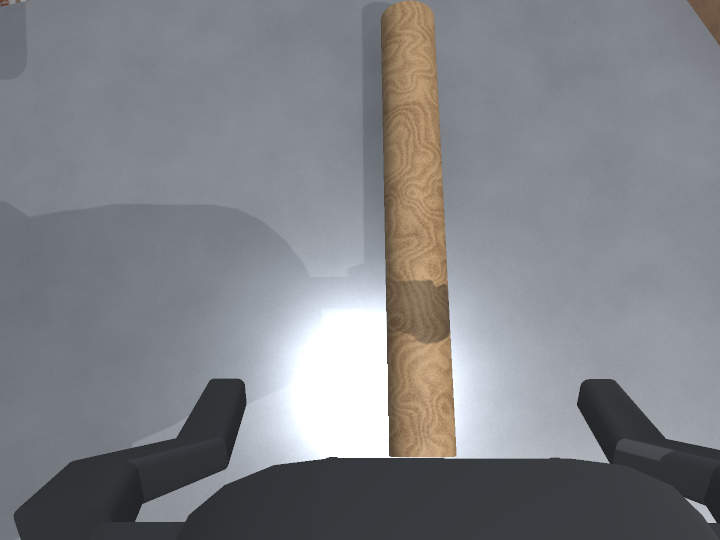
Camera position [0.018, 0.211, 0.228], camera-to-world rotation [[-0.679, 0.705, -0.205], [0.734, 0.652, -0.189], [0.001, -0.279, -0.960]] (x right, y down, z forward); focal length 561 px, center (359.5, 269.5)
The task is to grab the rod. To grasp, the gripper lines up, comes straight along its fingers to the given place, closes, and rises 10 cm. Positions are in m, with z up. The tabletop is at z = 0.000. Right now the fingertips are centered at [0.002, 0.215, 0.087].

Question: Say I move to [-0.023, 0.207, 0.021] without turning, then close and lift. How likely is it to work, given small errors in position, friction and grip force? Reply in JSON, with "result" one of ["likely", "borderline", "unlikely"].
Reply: {"result": "borderline"}

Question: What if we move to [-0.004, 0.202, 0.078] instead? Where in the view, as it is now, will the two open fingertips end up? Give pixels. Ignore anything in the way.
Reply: [236, 344] and [542, 345]

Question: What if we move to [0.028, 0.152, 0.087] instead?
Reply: [5, 299] and [323, 300]

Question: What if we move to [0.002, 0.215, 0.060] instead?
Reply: [263, 400] and [544, 400]

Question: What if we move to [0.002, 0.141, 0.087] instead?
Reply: [56, 204] and [358, 205]

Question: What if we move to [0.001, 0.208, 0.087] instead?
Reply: [229, 372] and [559, 373]

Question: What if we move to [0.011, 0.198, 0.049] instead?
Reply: [212, 386] and [474, 387]

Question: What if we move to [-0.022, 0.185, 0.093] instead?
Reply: [226, 240] and [549, 240]
